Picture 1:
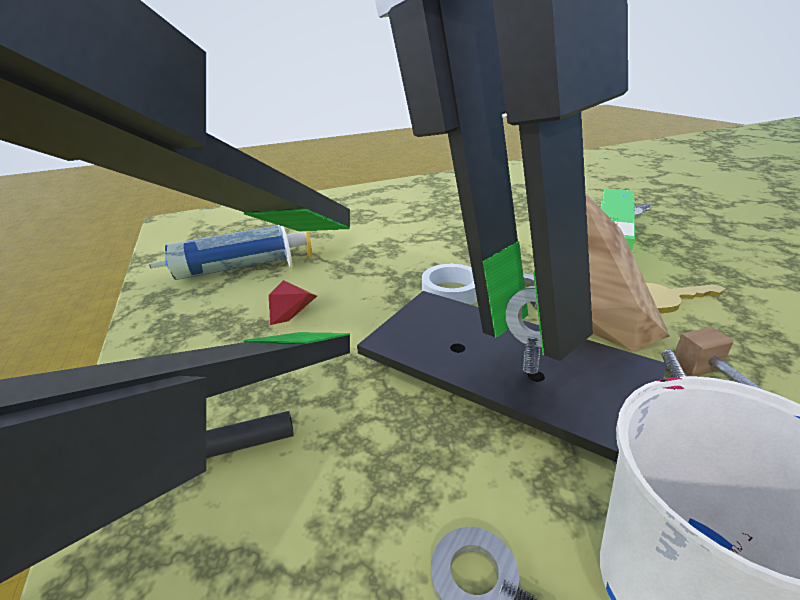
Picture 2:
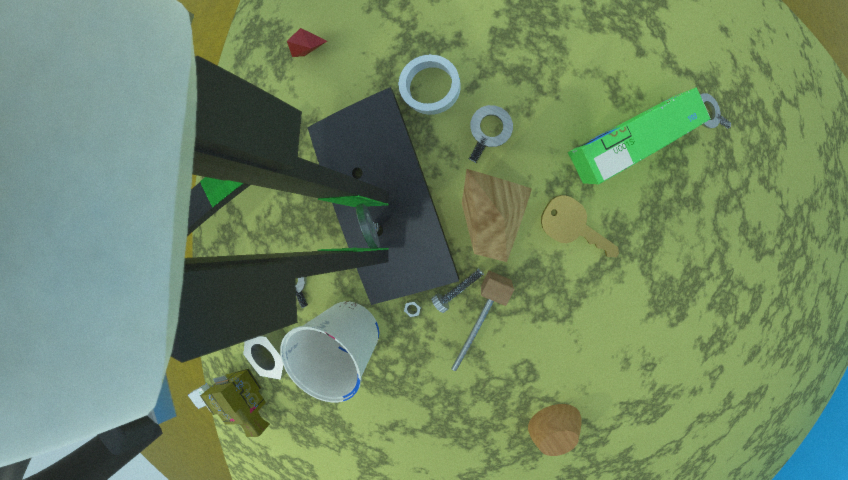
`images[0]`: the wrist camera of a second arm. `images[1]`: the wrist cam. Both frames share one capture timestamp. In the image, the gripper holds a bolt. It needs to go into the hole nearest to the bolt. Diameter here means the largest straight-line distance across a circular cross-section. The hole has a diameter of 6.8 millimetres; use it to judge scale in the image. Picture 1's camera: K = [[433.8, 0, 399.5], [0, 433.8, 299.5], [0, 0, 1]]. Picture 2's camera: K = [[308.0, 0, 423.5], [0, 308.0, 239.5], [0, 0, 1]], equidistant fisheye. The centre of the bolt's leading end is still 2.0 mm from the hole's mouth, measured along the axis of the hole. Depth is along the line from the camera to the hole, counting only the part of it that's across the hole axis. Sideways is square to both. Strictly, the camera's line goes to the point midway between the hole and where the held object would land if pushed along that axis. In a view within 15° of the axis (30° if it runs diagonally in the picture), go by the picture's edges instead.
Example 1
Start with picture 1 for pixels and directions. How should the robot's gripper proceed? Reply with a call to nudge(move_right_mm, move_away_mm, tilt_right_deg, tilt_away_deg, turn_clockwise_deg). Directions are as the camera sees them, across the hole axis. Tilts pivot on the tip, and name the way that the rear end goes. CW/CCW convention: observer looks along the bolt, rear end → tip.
nudge(2.5, -0.3, 2, -15, 0)
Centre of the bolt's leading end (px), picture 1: [530, 370]
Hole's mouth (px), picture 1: [536, 376]
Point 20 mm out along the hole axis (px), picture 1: [542, 336]
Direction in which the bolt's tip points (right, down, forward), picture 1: [-0.01, 0.96, 0.29]
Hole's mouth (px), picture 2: [377, 230]
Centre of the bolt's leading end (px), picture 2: [374, 227]
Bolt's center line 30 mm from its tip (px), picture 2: [365, 225]
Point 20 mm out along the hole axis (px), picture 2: [365, 236]
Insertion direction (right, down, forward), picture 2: [0.18, -0.19, 0.96]
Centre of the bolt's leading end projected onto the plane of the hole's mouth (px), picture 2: [375, 226]
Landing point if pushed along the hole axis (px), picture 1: [529, 374]
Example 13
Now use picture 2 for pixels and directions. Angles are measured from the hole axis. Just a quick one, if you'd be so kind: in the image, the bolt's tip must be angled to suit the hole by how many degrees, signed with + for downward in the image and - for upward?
-4°
